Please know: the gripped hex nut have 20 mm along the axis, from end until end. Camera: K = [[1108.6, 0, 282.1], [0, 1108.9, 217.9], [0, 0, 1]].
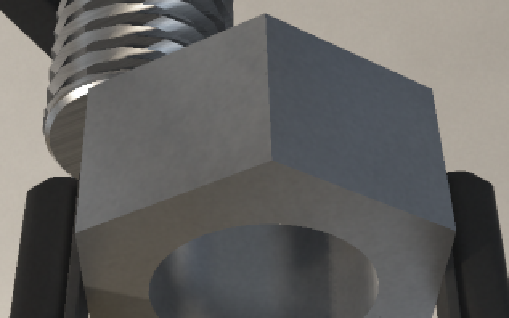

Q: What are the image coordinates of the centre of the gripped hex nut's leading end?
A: (258, 151)

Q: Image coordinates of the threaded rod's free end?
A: (138, 145)

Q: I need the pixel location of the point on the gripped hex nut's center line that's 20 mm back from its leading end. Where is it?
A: (264, 290)

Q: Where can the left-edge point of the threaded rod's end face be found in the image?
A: (49, 143)

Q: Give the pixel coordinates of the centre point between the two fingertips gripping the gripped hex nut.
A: (261, 186)

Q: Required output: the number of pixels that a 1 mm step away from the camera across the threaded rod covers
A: 5.2

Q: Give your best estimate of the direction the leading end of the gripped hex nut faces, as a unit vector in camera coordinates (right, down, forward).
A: [-0.04, -0.79, 0.61]

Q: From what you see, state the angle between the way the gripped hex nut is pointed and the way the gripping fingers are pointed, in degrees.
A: 3°

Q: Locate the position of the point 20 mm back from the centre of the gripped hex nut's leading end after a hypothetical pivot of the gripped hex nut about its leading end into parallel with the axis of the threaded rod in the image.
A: (261, 293)

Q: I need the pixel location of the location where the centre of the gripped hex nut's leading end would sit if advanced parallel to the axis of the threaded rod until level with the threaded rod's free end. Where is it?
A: (258, 128)

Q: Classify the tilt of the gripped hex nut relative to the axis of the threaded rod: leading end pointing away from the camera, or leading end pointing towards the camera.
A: Away

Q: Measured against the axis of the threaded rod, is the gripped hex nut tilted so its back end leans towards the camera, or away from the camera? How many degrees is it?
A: Towards, 2°

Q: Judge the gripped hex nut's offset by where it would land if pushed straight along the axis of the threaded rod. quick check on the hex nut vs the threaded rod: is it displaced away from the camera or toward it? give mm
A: toward the camera, 3.8 mm

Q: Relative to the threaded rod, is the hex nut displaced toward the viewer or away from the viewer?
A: Toward the viewer

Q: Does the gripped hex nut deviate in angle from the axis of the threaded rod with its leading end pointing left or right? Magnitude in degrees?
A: Left, 1°
